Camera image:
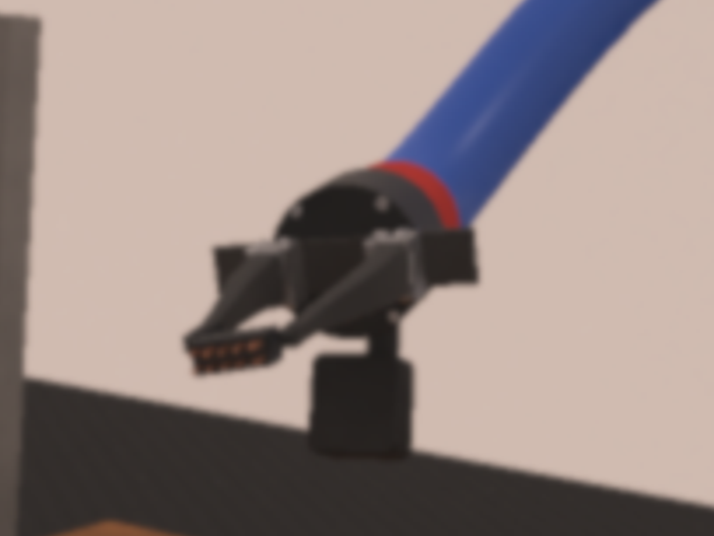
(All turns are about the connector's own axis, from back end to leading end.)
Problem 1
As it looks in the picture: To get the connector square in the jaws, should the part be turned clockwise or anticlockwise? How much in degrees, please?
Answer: 5° clockwise
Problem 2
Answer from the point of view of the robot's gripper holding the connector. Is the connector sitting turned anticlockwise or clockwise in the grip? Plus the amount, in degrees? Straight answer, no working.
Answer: 5° clockwise
